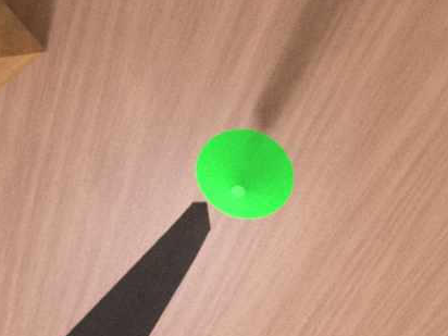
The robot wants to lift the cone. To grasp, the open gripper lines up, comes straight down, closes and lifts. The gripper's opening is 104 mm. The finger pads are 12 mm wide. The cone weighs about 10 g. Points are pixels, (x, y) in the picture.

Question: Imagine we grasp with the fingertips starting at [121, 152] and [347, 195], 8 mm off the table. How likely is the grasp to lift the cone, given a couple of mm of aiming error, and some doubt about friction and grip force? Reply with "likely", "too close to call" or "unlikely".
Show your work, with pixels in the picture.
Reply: Way in: clear.
The fingers overlap it by 9 mm from their tips.
They meet a corner or a slope.
That's too steep for friction to hold.
Answer: unlikely
